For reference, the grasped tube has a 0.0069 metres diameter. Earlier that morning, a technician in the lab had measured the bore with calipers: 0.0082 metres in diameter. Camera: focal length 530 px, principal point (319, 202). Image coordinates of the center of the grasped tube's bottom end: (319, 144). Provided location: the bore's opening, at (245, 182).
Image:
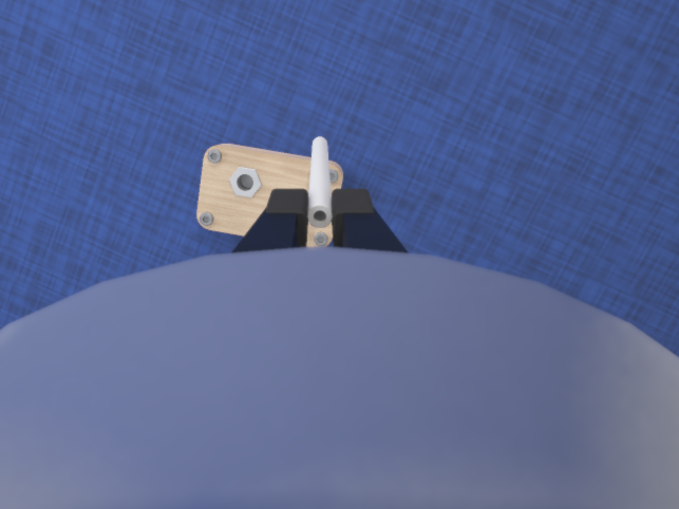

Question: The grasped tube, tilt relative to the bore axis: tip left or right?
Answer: left
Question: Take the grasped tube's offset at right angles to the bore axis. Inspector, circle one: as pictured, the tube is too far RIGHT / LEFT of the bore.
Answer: Right
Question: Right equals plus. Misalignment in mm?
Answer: 36.9 mm
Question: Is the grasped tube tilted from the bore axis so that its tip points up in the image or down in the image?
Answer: up
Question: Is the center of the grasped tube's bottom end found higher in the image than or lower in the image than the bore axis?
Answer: higher
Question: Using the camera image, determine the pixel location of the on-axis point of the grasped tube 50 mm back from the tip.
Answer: (319, 170)
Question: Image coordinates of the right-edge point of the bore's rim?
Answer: (253, 182)
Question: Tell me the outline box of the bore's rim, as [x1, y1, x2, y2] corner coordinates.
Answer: [236, 174, 253, 190]
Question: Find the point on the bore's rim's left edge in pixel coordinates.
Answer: (236, 182)
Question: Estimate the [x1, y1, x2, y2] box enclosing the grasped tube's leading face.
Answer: [312, 136, 327, 151]
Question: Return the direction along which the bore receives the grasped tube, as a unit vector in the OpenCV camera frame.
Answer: [0.07, -0.16, 0.98]
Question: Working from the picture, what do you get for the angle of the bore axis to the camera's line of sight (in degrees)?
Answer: 14°
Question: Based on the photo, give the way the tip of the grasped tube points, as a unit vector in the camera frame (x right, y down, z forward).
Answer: [0.00, -0.30, 0.95]
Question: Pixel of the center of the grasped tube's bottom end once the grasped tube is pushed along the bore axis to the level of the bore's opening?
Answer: (321, 143)
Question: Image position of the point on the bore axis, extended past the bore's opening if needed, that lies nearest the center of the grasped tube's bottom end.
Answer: (241, 184)
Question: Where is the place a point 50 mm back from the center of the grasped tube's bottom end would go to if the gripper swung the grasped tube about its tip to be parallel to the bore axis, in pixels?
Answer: (310, 151)
